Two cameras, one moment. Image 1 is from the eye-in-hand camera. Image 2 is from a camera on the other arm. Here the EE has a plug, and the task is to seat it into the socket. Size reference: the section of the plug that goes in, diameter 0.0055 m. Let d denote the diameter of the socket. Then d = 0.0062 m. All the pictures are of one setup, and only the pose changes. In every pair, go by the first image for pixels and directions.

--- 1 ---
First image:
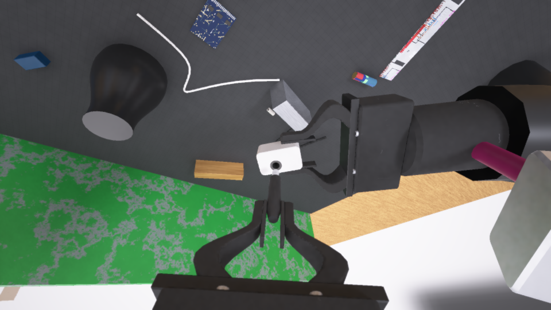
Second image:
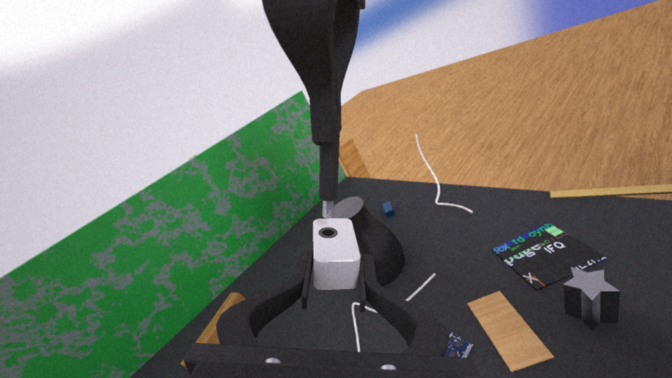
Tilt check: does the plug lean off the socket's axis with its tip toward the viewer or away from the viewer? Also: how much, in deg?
0 deg
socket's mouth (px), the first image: [275, 165]
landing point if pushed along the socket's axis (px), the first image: [275, 165]

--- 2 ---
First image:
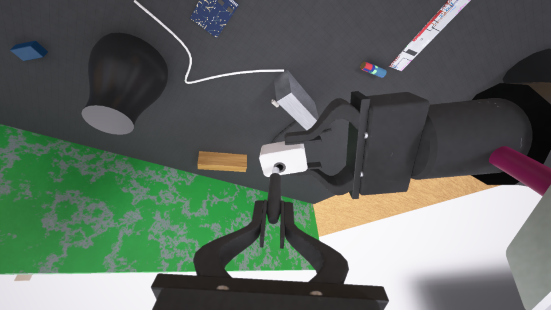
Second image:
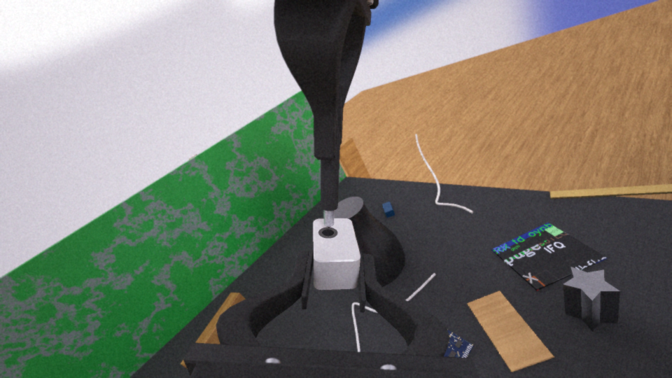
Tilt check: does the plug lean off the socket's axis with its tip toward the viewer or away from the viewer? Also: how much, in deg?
0 deg
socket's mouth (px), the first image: [279, 167]
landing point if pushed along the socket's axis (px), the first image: [275, 167]

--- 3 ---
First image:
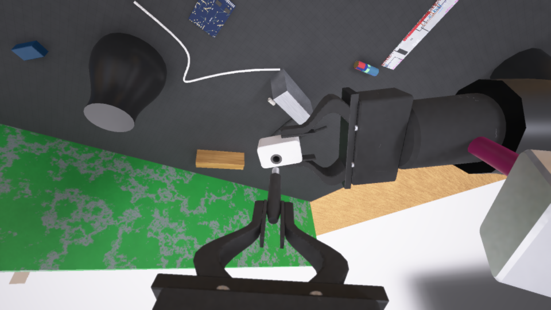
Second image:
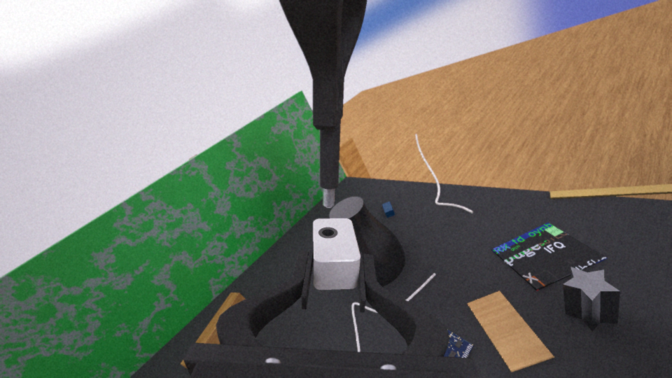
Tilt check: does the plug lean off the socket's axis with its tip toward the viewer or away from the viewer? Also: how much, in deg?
0 deg
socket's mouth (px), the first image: [276, 159]
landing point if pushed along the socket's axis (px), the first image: [276, 159]

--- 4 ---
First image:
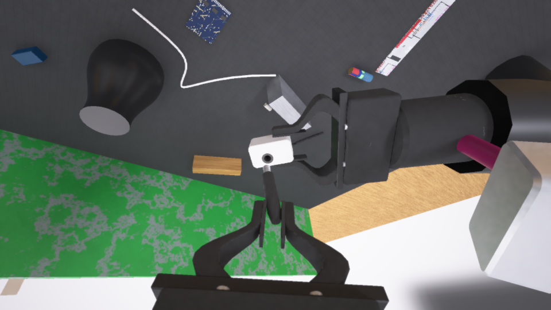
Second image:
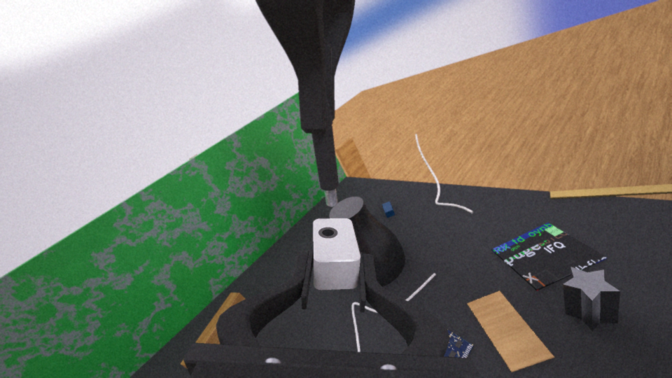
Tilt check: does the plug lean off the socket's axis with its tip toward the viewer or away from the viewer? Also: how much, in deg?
toward, 5 deg
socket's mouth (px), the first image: [267, 158]
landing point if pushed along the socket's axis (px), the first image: [267, 156]
